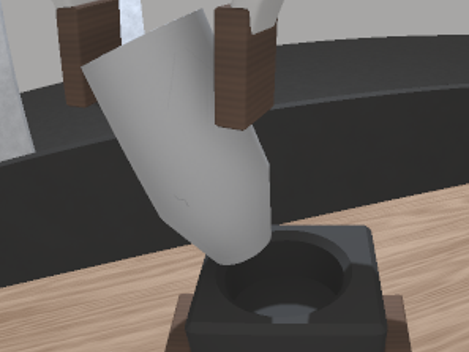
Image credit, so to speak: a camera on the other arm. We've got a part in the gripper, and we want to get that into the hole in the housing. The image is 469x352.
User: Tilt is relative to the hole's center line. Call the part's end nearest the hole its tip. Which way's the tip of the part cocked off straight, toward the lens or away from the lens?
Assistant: Toward

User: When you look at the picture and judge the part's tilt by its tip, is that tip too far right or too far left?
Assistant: The tip is too far right.

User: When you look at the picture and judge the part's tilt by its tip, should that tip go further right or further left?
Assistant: The tip should go further left.

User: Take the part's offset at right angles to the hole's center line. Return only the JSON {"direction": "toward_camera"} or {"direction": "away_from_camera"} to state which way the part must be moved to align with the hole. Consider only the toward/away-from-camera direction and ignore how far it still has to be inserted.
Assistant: {"direction": "toward_camera"}

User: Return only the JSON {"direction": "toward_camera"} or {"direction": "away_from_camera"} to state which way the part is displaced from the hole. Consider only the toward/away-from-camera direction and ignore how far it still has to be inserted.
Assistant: {"direction": "away_from_camera"}

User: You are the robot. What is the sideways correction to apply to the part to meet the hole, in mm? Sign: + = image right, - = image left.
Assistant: +9.9 mm

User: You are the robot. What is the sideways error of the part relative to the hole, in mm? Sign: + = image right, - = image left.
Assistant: -9.9 mm

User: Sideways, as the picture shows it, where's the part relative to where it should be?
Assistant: Too far left
